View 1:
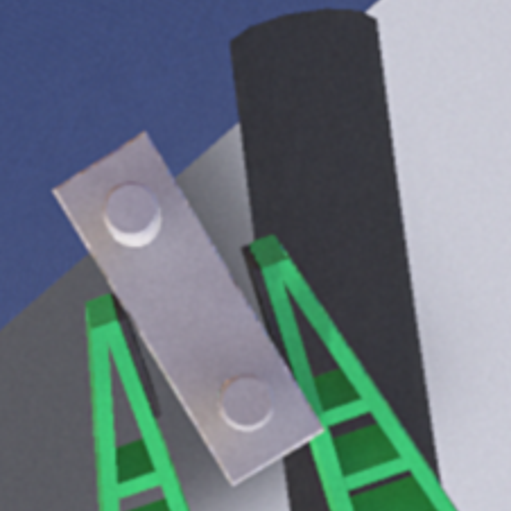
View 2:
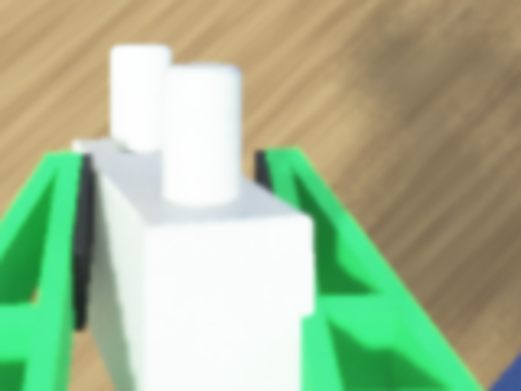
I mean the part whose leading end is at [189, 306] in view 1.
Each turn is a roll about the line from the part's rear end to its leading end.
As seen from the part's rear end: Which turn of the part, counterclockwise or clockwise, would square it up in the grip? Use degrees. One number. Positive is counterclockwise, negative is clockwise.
12
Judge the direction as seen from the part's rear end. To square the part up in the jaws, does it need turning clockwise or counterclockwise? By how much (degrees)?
12 degrees counterclockwise
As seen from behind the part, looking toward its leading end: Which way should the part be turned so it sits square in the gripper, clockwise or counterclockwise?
Counterclockwise
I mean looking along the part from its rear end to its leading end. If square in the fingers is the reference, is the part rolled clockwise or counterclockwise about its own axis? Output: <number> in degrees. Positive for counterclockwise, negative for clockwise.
-12
